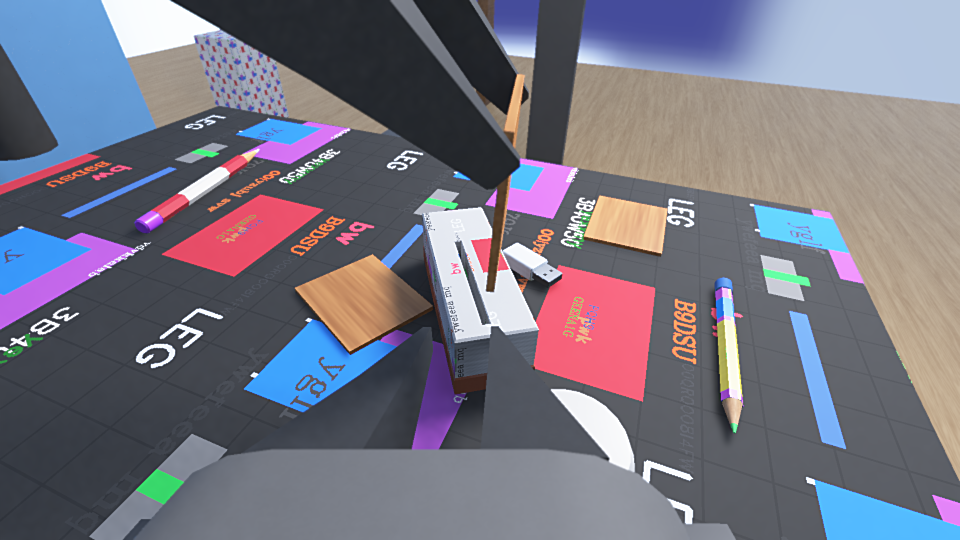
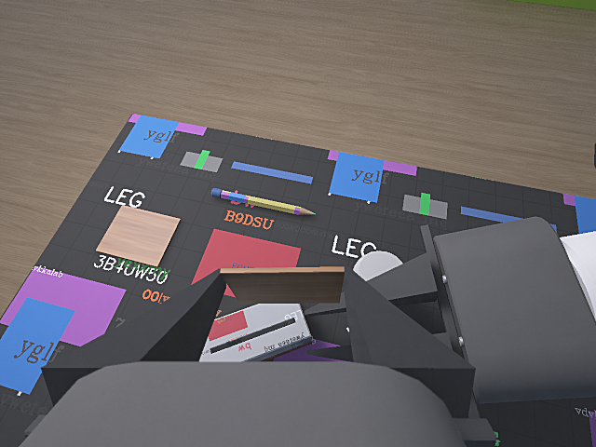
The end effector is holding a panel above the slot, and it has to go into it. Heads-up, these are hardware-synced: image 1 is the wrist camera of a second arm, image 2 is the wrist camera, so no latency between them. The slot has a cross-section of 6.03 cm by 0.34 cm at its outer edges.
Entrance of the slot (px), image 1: [470, 277]
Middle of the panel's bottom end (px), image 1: [498, 239]
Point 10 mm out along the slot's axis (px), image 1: [470, 259]
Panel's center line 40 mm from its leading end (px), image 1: [512, 125]
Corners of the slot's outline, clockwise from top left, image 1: [454, 241], [461, 240], [490, 323], [482, 324]
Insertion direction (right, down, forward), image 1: [-0.02, 0.79, 0.61]
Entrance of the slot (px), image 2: [253, 335]
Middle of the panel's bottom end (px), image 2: [289, 301]
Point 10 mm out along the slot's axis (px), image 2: [251, 332]
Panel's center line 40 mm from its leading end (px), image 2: [283, 276]
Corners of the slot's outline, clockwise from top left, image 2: [210, 348], [294, 317], [296, 322], [211, 353]
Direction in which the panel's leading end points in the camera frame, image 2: [0.05, 0.51, 0.86]
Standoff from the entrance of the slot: 38.9 mm
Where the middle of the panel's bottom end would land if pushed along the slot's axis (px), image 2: [291, 315]
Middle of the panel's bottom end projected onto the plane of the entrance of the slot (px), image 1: [494, 320]
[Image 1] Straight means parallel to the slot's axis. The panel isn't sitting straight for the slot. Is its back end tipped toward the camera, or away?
Away
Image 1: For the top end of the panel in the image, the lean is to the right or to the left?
right
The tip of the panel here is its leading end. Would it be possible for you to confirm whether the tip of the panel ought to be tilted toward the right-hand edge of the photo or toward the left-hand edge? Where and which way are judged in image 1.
It ought to be tilted toward the right-hand edge.
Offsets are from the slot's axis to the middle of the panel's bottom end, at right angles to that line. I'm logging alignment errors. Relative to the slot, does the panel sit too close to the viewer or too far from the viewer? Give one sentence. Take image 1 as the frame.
It sits too close to the viewer.
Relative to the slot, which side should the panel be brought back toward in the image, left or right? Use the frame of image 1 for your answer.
Left
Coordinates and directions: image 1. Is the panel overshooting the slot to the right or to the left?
right
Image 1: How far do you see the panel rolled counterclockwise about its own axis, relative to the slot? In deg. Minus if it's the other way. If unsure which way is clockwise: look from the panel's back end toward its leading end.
-20.2
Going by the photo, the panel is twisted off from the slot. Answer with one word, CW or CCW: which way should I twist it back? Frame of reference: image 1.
CCW
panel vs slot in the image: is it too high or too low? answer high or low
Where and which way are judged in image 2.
high
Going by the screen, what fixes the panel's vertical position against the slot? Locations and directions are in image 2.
Bring it lower
